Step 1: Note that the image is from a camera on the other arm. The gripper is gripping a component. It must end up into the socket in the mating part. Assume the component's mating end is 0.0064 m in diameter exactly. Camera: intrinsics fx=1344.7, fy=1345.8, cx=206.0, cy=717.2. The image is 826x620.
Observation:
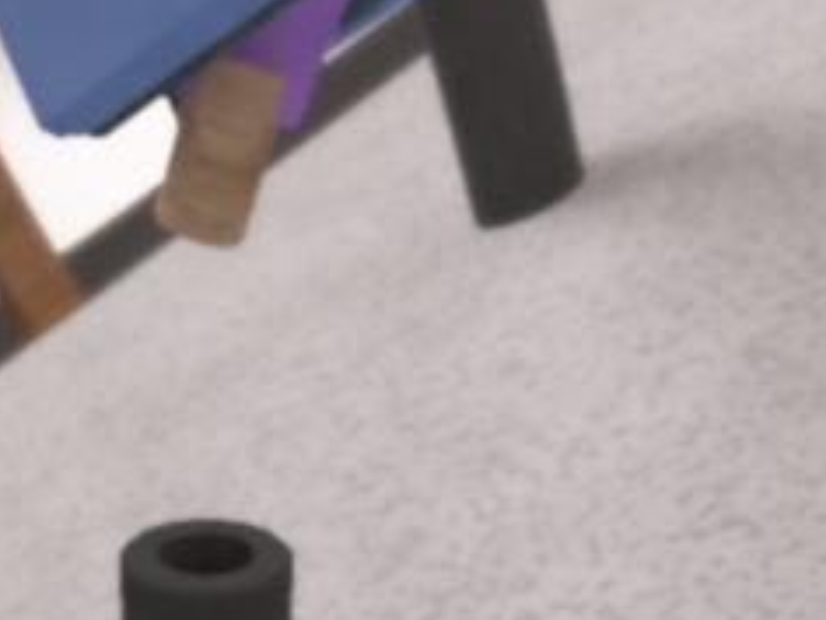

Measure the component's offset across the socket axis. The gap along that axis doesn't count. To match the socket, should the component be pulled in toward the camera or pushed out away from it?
Pulled in
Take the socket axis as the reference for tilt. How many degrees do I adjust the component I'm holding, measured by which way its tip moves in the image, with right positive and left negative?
16°
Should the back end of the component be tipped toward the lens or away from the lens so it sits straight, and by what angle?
Away from the lens, 8°
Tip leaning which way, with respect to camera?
Away from the camera.
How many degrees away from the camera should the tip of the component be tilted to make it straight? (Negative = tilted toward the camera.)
-8°
